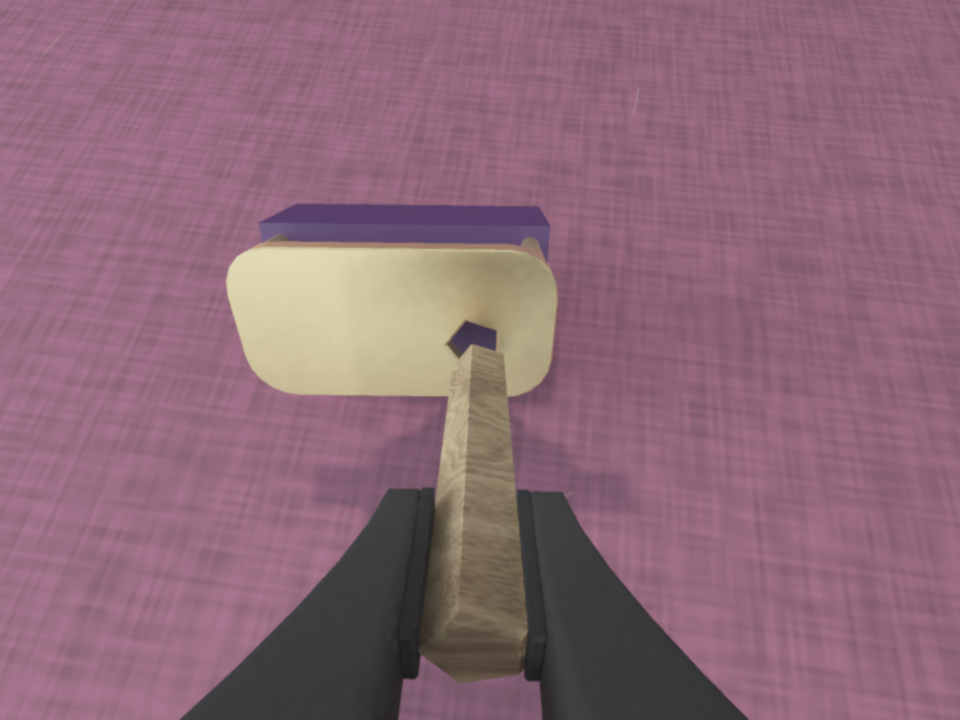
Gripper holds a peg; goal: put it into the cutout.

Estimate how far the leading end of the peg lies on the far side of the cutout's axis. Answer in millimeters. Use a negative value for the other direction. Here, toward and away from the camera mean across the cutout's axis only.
2.3
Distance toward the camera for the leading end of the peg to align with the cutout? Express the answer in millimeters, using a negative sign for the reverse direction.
2.3
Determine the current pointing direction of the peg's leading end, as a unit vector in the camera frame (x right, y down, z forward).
[0.01, -0.48, 0.88]
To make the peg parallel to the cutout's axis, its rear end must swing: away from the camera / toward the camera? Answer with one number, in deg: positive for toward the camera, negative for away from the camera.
-1
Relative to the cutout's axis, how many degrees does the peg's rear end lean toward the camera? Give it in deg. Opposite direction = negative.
1
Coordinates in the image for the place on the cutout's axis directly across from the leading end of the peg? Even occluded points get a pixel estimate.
(473, 358)
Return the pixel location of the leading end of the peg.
(480, 366)
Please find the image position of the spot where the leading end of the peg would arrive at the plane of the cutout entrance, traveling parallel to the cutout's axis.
(480, 353)
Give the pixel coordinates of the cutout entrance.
(474, 345)
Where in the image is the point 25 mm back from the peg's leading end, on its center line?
(479, 426)
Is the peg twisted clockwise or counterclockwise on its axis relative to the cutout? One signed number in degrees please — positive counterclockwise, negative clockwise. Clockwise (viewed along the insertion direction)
-1
